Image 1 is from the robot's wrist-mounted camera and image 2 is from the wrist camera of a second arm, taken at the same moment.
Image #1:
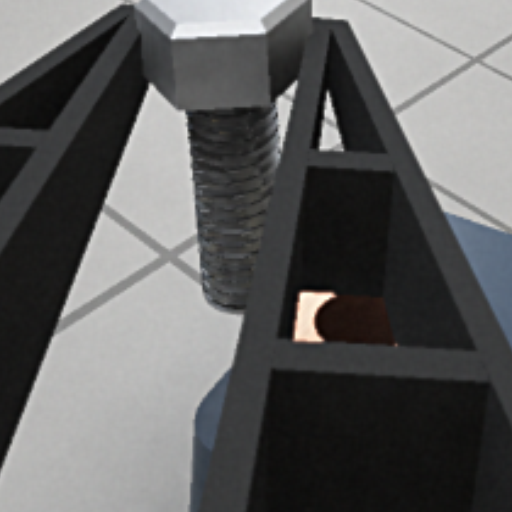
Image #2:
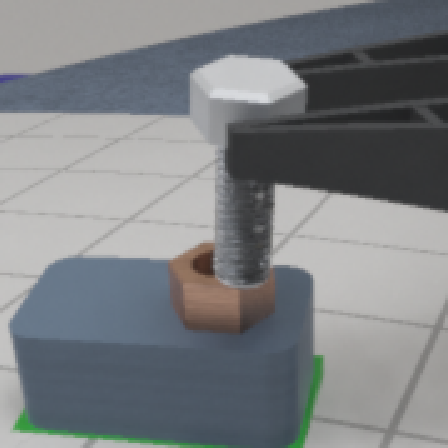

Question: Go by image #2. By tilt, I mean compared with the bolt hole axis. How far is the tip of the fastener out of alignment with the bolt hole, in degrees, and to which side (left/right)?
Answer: 4 degrees, left

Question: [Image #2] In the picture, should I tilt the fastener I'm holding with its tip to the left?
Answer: No

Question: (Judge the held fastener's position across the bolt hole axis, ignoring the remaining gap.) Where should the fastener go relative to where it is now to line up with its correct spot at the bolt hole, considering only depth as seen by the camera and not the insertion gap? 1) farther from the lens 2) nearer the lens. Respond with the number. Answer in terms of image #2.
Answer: 1

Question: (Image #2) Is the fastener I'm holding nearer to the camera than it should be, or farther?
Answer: It's nearer than it should be.

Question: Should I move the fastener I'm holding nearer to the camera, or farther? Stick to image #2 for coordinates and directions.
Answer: I should move it farther.

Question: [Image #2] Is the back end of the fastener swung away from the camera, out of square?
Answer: No

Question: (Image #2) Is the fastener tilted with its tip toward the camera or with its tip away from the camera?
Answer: It's tilted 6° with its tip away from the camera.

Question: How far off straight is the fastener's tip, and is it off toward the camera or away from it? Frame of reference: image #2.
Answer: 6°, away from the camera

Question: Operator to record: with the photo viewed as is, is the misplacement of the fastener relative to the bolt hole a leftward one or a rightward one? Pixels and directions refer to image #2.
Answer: Rightward
